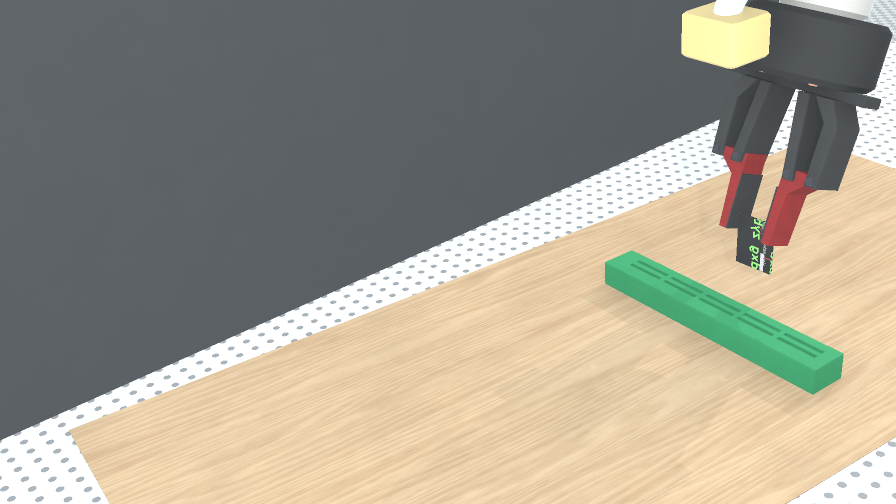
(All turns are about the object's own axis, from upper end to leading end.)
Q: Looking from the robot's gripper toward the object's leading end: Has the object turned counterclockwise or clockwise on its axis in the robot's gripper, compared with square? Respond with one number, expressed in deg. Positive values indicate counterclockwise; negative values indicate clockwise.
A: +2.9

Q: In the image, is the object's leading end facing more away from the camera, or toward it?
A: away

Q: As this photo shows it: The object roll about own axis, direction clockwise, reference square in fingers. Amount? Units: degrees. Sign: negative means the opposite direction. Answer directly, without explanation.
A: -2.9
